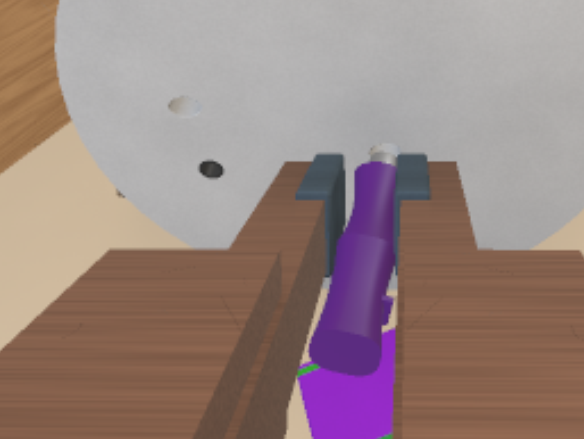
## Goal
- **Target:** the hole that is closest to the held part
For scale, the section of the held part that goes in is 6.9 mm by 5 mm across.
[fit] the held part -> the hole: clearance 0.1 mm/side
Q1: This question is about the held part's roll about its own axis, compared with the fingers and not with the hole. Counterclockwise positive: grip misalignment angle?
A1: -11°

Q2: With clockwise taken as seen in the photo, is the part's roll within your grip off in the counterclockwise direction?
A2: No

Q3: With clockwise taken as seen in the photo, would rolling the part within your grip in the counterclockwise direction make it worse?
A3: No

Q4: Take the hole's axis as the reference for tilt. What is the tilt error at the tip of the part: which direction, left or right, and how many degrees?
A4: Right, 6°

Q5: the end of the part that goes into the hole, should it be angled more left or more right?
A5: left

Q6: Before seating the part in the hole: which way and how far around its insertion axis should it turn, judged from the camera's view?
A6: counterclockwise 18°

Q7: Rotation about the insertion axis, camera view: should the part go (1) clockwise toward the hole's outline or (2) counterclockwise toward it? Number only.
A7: 2

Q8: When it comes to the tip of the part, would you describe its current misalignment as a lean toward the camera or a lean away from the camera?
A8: Away
